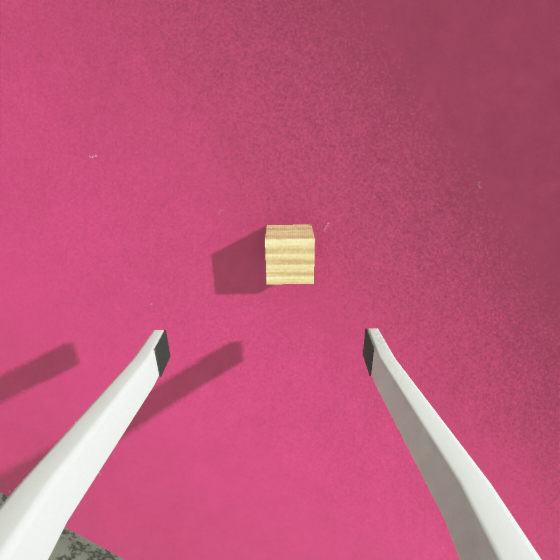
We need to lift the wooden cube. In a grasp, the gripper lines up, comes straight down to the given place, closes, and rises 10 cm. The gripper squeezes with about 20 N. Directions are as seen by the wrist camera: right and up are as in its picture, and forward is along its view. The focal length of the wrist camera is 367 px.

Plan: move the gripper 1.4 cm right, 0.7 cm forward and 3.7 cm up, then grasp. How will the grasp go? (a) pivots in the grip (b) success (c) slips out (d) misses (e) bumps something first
d

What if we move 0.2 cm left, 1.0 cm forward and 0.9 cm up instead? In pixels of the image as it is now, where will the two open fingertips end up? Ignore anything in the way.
(170, 322) and (355, 321)

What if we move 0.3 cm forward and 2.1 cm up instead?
(170, 300) and (362, 298)

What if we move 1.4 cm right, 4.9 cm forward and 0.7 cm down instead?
(214, 340) and (368, 339)

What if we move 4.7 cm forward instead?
(191, 330) and (346, 329)

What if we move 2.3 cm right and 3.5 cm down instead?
(214, 412) and (410, 411)

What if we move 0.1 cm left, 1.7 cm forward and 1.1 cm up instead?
(177, 318) and (355, 316)

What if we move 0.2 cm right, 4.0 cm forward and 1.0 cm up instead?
(191, 316) and (352, 314)

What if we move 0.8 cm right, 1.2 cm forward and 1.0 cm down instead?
(191, 358) and (374, 357)
